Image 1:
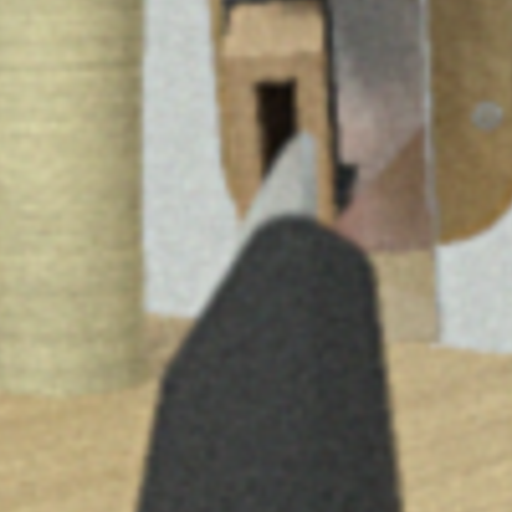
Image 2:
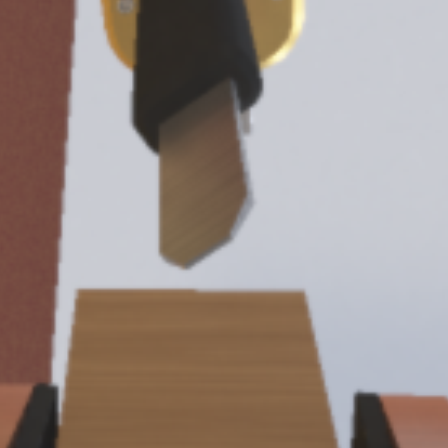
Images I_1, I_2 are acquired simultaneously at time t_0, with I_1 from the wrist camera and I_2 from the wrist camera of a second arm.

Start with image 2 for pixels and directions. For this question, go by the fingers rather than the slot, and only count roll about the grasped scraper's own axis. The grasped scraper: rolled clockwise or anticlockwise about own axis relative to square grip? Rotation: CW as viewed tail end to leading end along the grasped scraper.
clockwise
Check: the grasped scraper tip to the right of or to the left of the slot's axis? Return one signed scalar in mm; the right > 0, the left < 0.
2.8
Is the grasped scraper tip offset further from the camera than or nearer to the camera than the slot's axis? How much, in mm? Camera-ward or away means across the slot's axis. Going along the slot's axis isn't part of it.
further, 0.4 mm
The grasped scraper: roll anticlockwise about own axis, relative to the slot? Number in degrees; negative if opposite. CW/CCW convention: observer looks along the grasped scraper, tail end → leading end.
-36
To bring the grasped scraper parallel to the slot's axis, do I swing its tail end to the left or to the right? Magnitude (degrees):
0 deg
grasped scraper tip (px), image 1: (275,173)
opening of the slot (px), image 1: (280,150)
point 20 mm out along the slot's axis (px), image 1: (278,187)
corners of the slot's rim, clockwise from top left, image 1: (253,81), (296,77), (306,219), (265,222)
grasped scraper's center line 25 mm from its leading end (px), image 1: (272,226)
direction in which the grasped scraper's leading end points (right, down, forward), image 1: [0.06, -0.37, 0.93]
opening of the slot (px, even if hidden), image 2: (189,338)
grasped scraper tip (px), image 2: (207,252)
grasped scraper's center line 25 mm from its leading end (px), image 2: (202,184)
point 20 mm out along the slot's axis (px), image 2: (186,266)
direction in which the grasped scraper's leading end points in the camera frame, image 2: [0.00, 0.47, -0.88]
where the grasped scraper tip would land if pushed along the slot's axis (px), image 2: (214,339)
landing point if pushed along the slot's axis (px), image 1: (277,128)
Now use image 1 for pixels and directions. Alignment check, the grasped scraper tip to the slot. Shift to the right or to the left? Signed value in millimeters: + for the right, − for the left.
0.4
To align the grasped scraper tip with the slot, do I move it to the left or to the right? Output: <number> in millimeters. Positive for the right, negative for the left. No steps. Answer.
0.4
